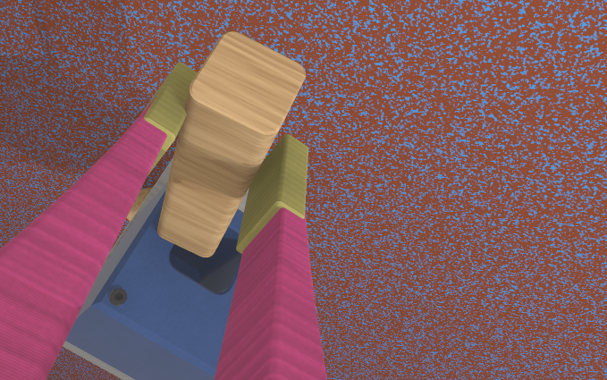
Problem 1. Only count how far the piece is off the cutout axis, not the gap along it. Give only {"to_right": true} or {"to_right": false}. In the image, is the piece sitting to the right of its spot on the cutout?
{"to_right": false}
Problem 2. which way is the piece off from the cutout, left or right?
left
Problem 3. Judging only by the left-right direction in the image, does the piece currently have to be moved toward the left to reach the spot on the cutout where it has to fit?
No
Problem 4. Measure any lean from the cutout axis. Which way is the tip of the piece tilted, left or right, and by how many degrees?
Right, 14.7 degrees
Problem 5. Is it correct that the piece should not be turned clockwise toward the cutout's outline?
No
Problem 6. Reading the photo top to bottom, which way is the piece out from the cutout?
Toward the top
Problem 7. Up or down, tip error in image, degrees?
Up 3.5°
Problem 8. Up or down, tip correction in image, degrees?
Down 3.5°
